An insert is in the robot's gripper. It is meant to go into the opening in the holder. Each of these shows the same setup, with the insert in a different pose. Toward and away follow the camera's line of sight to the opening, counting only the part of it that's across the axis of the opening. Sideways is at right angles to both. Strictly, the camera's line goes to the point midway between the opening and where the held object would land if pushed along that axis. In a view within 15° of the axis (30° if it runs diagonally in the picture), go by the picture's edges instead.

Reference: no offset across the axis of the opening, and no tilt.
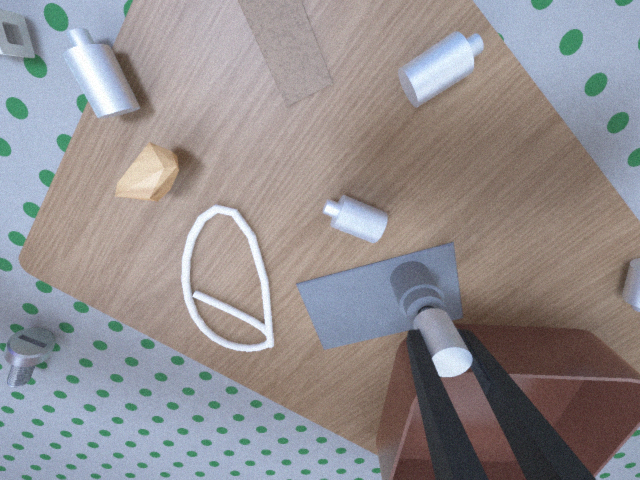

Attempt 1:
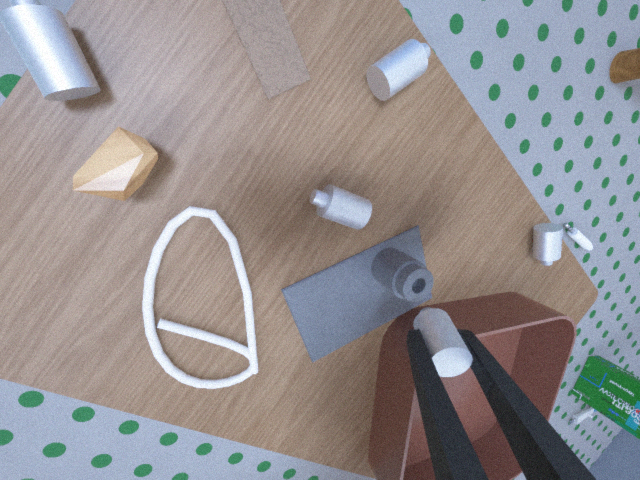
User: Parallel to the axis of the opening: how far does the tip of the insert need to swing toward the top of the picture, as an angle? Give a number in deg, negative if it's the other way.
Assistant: -19
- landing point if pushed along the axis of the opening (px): (411, 301)
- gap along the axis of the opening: 12 mm

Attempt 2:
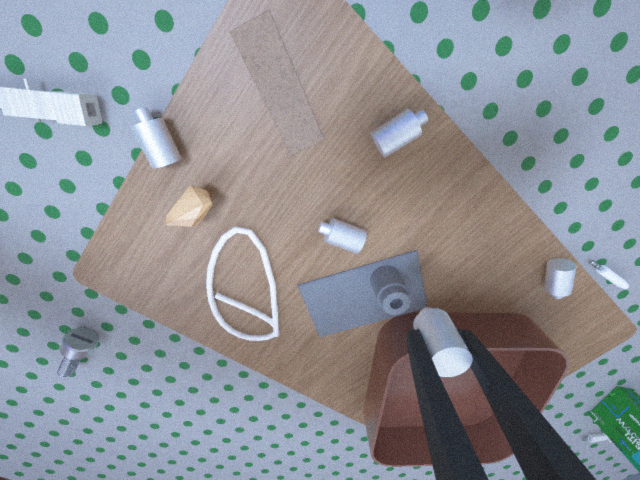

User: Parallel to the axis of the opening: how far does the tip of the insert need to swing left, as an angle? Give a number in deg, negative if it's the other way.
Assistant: +2

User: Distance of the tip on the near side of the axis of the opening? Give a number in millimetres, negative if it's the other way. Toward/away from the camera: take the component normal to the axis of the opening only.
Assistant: +27
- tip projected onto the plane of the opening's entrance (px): (401, 266)
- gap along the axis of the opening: 44 mm

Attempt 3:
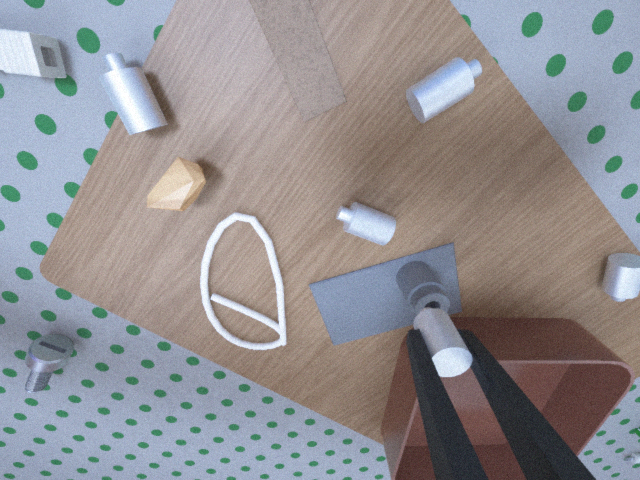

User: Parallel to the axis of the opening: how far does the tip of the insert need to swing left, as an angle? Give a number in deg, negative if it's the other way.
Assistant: +2

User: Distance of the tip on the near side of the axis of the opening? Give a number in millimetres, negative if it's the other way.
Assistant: +11
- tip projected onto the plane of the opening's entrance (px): (418, 297)
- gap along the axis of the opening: 13 mm

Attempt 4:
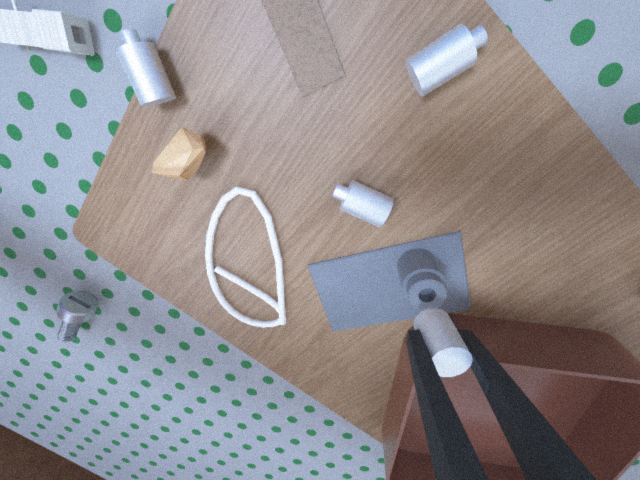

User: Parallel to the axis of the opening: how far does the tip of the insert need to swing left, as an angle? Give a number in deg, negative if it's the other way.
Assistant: -6

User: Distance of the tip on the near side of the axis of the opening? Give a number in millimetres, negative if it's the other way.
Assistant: -3
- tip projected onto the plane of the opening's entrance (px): (423, 302)
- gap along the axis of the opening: 9 mm

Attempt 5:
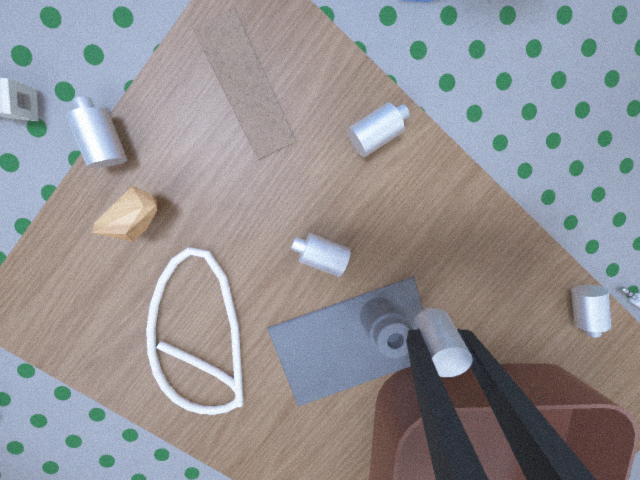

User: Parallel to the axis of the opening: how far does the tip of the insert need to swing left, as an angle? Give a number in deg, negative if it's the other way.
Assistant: +14

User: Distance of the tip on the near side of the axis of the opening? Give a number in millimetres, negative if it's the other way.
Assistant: +2
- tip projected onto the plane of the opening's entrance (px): (425, 312)
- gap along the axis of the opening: 1 mm

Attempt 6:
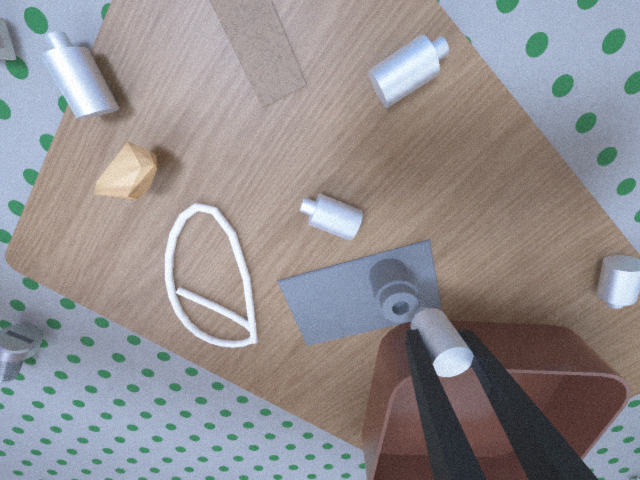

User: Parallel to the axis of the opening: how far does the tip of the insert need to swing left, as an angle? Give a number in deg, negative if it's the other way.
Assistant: -6
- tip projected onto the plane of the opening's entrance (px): (419, 307)
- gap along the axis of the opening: 4 mm
